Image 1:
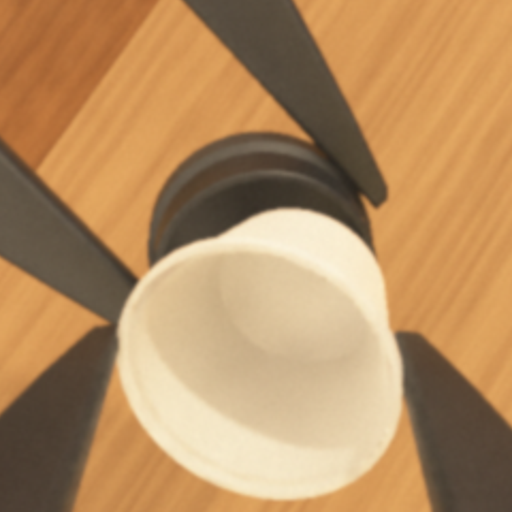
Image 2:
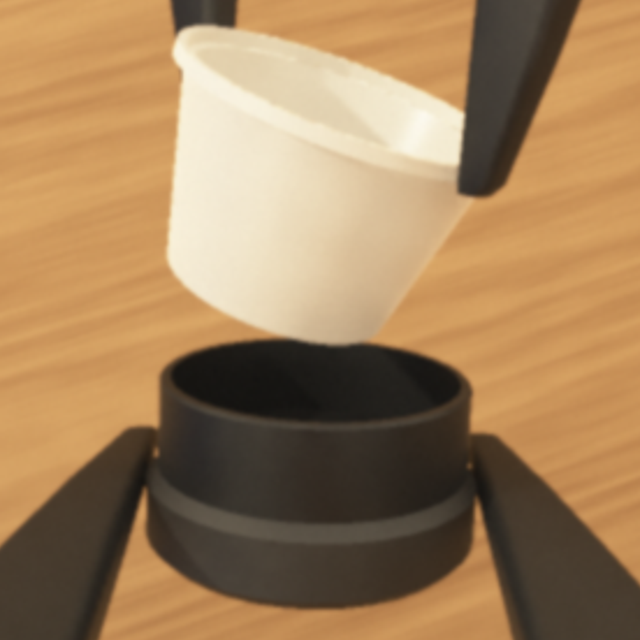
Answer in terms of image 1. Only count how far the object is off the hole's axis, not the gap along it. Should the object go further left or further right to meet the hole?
left
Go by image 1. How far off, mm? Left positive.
-5.6 mm
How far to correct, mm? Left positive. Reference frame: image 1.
5.6 mm
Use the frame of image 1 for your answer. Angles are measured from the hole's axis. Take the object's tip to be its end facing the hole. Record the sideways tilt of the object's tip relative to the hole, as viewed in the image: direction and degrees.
Right, 20°
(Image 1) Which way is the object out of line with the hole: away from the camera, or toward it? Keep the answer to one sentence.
It is out of line toward the camera.
